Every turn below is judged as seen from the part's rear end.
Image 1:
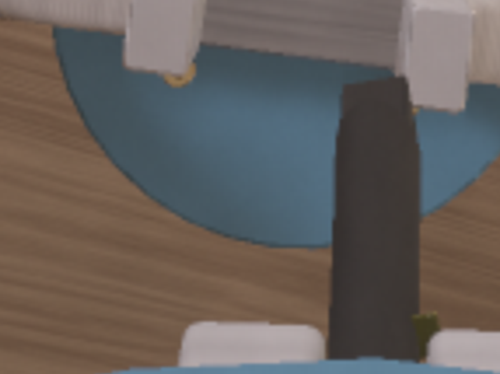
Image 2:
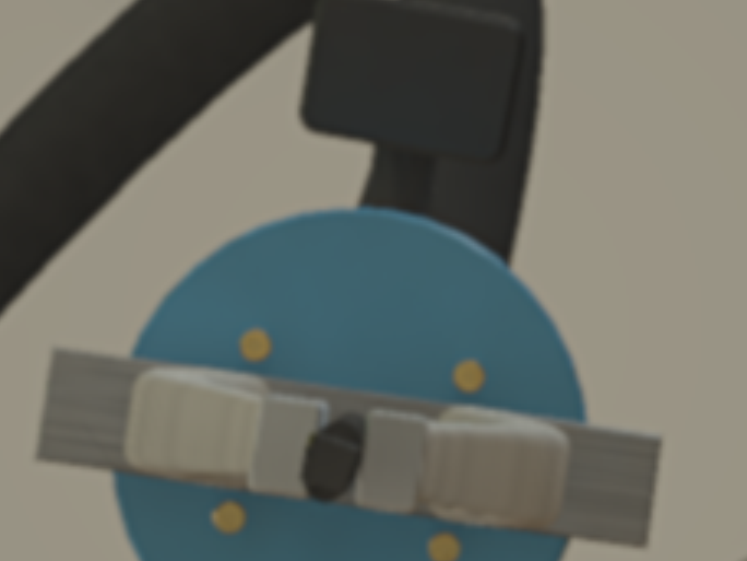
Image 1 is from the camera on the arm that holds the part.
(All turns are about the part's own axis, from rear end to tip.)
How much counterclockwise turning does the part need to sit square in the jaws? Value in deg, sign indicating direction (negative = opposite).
-12
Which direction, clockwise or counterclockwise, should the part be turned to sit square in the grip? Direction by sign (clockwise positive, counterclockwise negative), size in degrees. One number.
12
